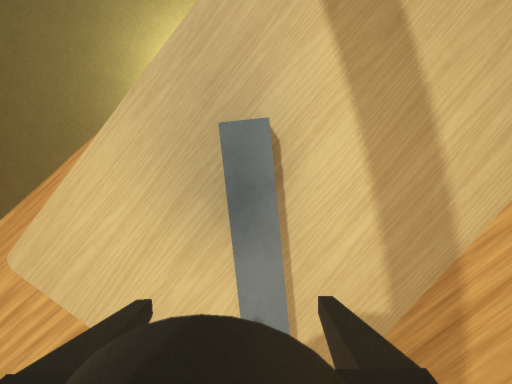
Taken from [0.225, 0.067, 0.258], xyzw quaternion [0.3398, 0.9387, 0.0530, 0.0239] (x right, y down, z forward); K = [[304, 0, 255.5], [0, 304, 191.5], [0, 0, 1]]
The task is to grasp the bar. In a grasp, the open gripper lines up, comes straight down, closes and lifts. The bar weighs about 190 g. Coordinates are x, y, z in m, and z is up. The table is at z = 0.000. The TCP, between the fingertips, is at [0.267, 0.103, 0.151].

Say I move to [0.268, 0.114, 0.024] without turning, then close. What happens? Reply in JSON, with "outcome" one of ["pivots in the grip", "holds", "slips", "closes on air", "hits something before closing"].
{"outcome": "holds"}

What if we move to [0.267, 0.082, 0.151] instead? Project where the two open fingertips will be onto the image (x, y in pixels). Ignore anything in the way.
[114, 265] and [282, 262]

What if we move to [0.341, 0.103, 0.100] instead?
[86, 342] and [195, 340]
